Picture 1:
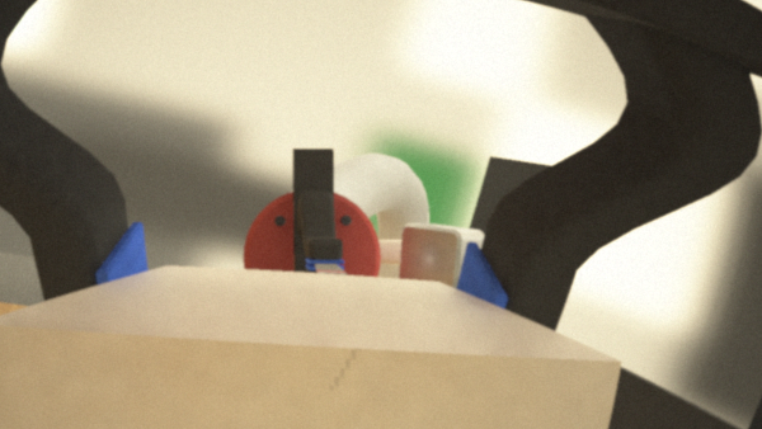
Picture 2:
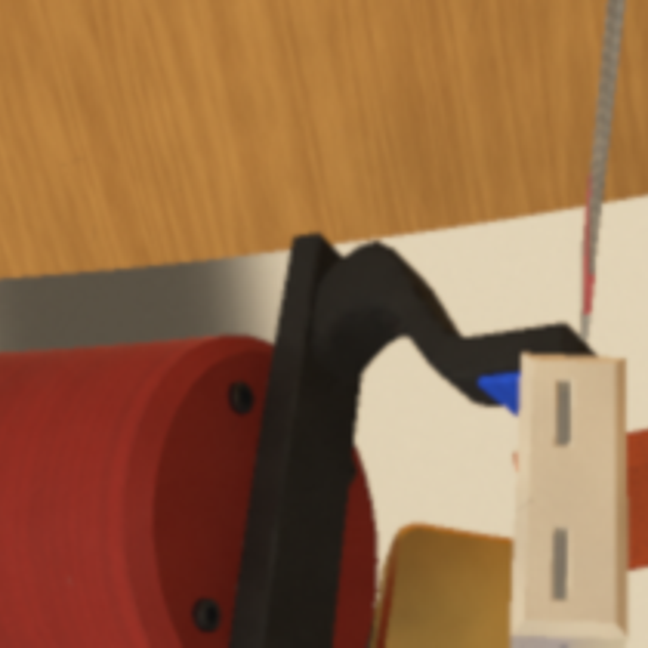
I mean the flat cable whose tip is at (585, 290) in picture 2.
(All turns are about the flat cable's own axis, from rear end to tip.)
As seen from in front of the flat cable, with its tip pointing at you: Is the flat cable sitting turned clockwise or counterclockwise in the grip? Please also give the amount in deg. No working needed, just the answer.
4 degrees clockwise

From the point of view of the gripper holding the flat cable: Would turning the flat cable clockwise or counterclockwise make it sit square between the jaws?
Clockwise

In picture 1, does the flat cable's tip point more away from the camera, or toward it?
Toward

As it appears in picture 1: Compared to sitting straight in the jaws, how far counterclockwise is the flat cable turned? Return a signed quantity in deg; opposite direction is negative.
-4
